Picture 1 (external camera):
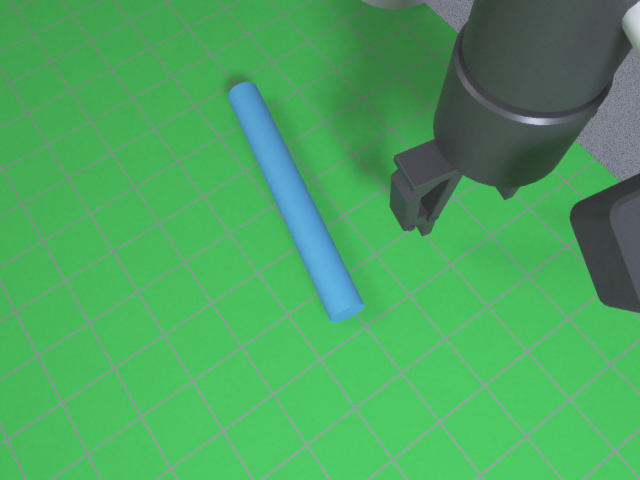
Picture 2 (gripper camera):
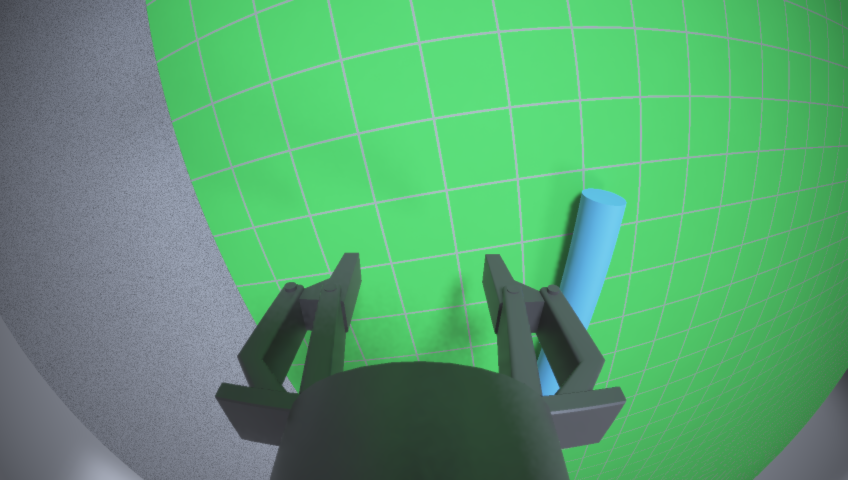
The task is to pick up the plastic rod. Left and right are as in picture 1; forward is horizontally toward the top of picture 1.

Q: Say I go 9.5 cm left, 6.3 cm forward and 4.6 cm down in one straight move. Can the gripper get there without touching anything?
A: No
